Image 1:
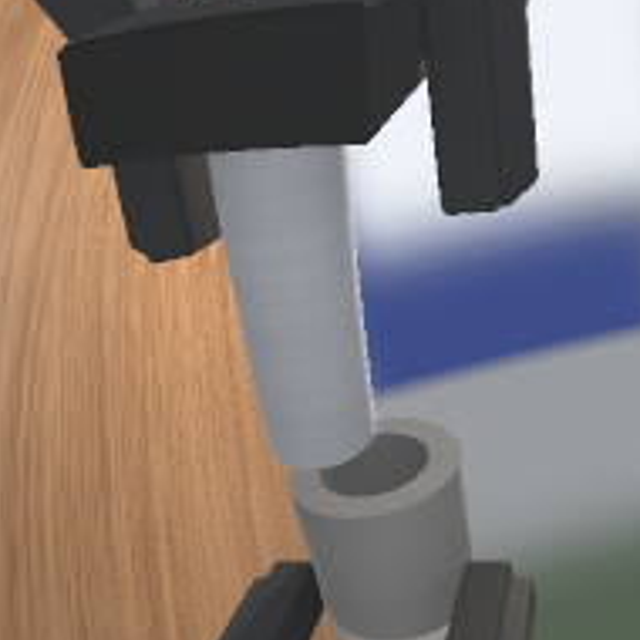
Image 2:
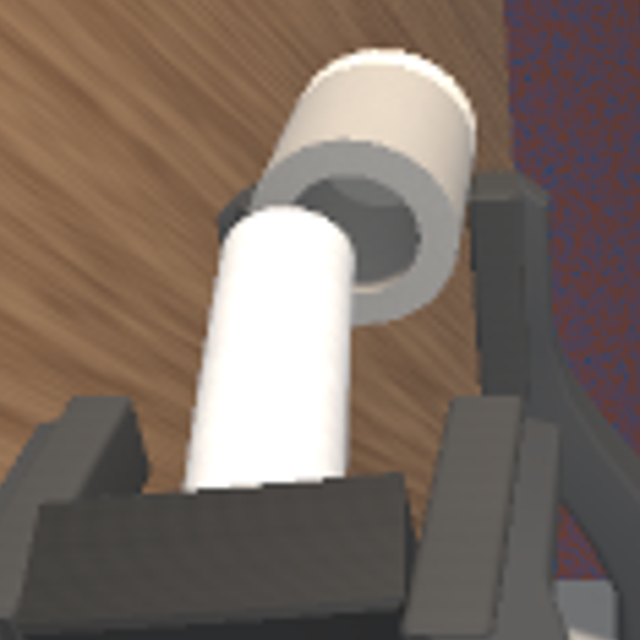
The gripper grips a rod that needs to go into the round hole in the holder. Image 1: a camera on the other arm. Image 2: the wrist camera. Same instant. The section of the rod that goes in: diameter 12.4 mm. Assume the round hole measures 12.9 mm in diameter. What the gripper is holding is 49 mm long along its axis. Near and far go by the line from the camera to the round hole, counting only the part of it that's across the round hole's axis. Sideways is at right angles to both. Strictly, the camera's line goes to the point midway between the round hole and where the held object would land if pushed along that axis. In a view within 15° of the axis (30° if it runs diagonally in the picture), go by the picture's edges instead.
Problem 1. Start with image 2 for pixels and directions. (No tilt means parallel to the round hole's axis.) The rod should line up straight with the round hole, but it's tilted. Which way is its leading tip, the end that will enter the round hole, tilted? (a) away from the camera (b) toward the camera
b

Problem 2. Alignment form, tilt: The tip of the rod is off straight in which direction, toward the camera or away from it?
The tip is off straight by 5° toward the camera.

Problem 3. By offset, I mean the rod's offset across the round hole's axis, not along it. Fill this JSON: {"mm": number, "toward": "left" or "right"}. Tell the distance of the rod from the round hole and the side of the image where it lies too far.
{"mm": 5.1, "toward": "left"}

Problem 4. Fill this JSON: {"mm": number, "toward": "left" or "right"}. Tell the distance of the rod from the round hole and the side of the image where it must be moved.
{"mm": 5.1, "toward": "right"}
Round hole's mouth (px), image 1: [373, 463]
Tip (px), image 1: [323, 439]
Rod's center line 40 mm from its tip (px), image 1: [271, 87]
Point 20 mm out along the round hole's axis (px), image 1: [342, 299]
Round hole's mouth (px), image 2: [352, 235]
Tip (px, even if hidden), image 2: [288, 254]
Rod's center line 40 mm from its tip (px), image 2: [255, 614]
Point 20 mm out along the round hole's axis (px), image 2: [314, 359]
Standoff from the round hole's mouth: 0.33 cm
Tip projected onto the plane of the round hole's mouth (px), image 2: [295, 236]
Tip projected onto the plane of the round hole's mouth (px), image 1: [329, 463]

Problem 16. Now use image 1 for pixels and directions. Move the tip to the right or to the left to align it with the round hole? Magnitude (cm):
Right, 0.50 cm

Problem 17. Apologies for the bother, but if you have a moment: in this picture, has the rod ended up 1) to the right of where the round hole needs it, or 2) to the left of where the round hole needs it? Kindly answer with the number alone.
2
